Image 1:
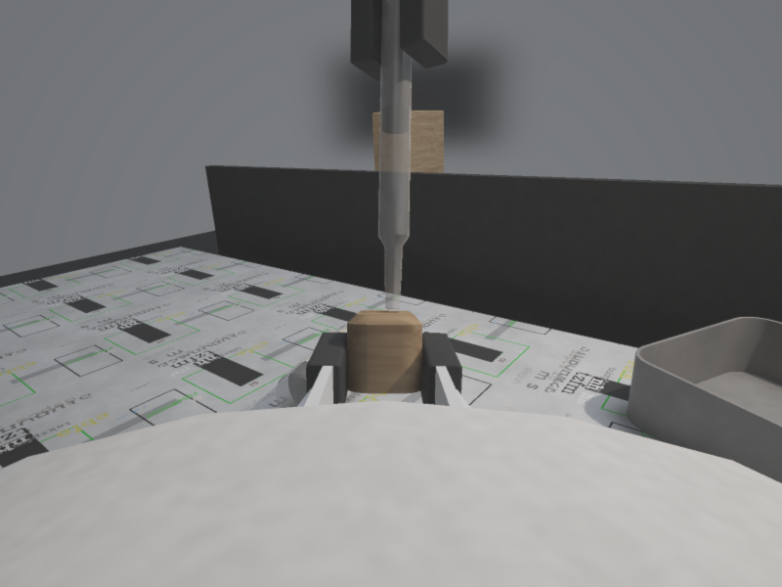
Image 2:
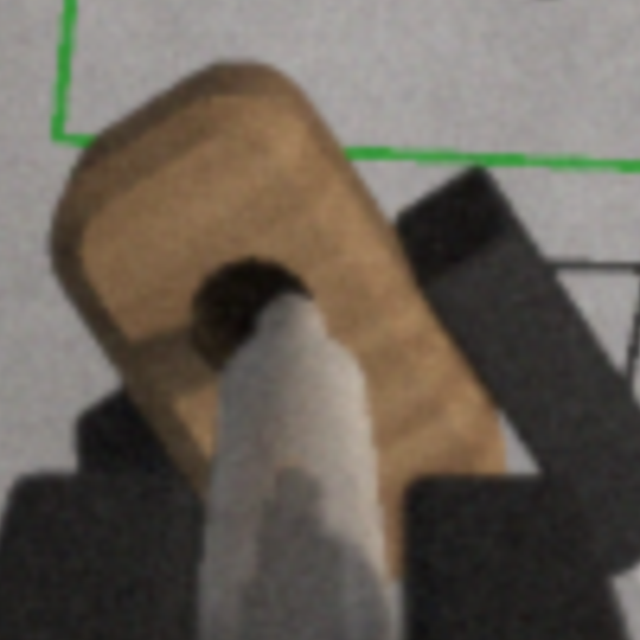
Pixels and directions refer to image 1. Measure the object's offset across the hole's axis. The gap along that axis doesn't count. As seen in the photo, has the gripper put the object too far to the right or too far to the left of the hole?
It has put it too far to the right.

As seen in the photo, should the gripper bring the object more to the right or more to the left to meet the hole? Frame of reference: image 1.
It should bring it more to the left.

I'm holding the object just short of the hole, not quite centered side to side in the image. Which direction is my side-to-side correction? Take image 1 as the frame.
Leftward.

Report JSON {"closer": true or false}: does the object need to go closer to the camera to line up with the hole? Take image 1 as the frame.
{"closer": false}
